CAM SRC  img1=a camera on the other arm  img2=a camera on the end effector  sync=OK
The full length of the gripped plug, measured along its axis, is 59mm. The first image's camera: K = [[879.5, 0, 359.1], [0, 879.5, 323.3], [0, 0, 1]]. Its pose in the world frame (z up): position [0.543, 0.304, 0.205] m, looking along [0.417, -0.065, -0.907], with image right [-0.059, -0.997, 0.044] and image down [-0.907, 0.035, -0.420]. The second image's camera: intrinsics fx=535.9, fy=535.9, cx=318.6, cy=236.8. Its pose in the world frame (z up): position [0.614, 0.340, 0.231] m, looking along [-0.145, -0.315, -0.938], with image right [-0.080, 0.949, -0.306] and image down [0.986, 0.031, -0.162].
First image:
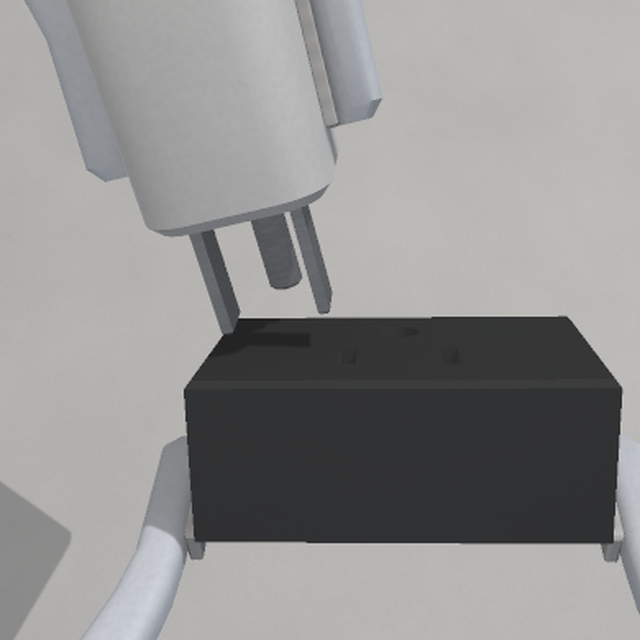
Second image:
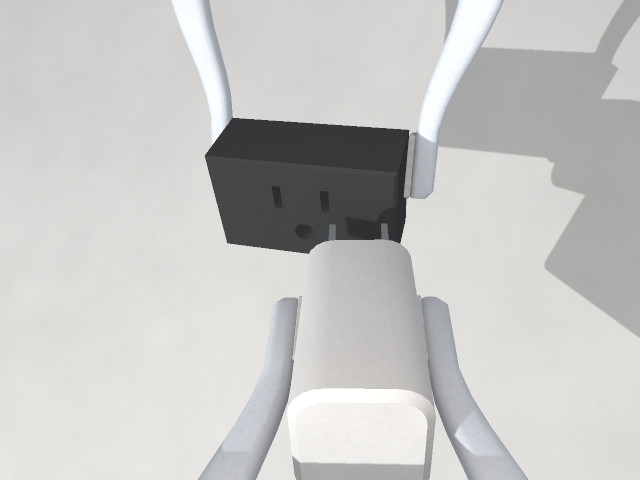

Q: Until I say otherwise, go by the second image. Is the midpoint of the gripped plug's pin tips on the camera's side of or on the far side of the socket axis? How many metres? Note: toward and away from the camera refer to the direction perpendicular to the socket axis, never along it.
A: 0.0007 m to the far side

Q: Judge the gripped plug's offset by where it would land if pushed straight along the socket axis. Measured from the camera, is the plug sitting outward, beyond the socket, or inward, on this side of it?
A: Outward

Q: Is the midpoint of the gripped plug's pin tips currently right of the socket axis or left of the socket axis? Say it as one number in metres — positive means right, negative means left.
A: 0.0168

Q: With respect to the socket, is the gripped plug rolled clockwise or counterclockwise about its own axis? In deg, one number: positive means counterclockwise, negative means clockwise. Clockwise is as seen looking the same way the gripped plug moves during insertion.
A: 0

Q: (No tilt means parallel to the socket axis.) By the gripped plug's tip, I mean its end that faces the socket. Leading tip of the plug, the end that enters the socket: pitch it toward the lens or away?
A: Toward the lens

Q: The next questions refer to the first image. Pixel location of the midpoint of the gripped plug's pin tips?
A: (283, 300)

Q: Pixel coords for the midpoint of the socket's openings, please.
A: (399, 343)

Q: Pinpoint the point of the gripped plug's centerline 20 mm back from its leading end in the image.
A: (240, 157)

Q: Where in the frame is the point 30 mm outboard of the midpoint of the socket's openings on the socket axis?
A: (397, 104)

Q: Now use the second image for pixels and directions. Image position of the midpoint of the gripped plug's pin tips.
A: (358, 250)

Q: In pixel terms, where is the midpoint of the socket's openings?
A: (302, 215)

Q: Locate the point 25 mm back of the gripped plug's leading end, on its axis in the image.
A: (359, 315)

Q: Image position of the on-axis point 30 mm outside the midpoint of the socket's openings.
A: (265, 300)

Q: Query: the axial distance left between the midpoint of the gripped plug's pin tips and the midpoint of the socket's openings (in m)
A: 0.0045

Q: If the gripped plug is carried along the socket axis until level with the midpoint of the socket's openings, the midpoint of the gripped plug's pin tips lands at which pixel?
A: (362, 239)

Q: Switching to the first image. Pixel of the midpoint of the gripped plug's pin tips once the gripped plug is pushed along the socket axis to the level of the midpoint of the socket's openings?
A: (284, 332)
